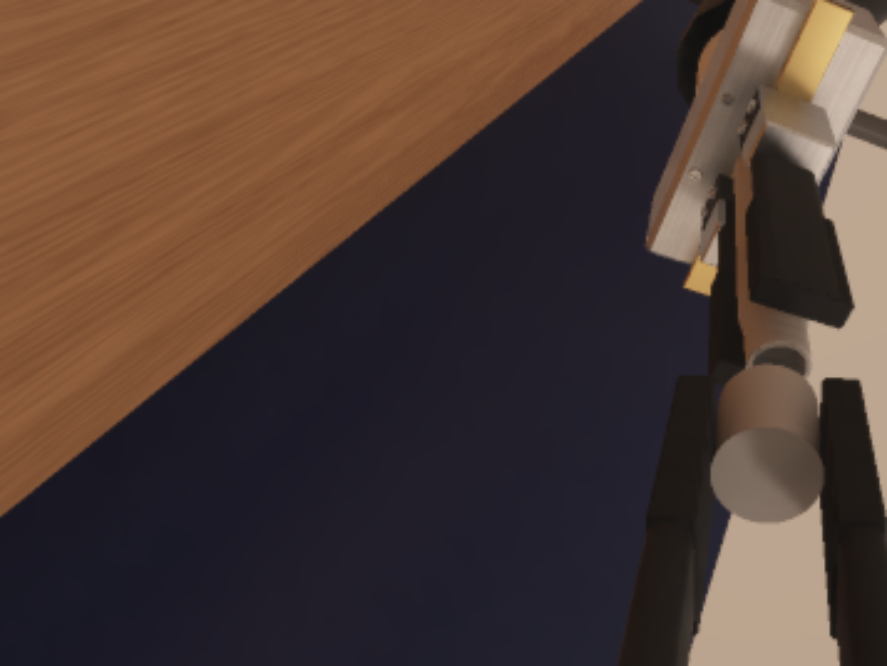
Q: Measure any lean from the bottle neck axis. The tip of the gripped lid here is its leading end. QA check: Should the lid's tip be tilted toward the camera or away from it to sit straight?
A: The tip should be tilted 10.7° toward the camera.
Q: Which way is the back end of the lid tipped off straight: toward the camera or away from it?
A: The back end is tipped toward the camera.
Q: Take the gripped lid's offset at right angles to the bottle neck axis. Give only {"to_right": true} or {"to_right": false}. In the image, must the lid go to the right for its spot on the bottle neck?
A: {"to_right": true}
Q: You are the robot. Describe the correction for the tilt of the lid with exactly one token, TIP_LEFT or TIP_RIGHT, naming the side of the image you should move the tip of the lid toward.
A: TIP_LEFT
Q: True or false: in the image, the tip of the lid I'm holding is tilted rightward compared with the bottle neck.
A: True
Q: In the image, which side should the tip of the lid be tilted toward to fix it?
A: Left
